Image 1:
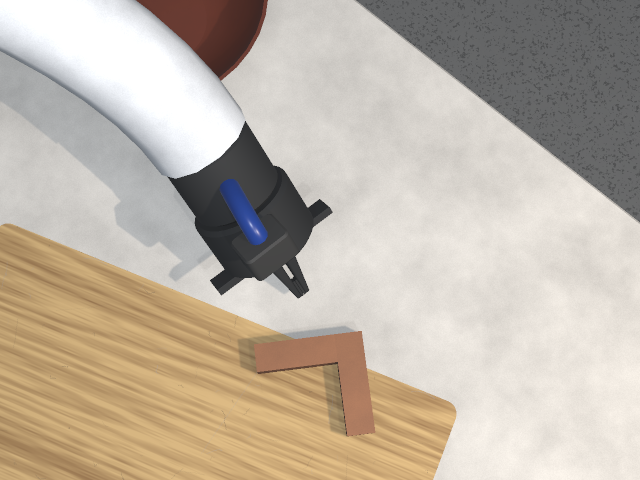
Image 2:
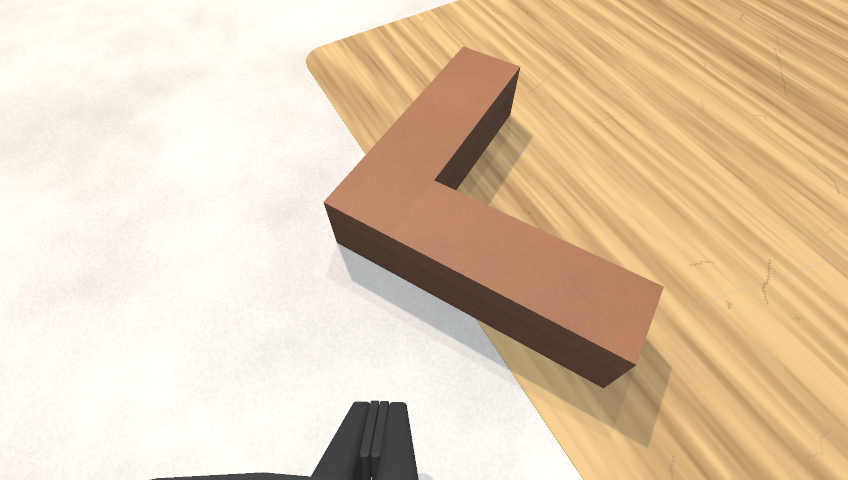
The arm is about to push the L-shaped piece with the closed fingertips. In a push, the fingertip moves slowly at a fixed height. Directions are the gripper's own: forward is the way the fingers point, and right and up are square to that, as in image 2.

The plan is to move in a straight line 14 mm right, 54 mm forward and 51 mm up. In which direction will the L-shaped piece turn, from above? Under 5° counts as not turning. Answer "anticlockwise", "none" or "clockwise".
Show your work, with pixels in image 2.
The push goes from (380, 412) to (445, 149).
In image 2, it goes mostly up.
The center of mass is at (465, 202). Projected to the push's height, it's at (466, 191).
The push's line passes left of the center of mass.
Pushing up, left of the center of mass, turns it clockwise.
Answer: clockwise

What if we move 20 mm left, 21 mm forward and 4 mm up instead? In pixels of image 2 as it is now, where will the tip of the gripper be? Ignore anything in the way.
(310, 343)

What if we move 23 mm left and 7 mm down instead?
(271, 437)

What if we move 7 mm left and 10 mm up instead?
(346, 370)
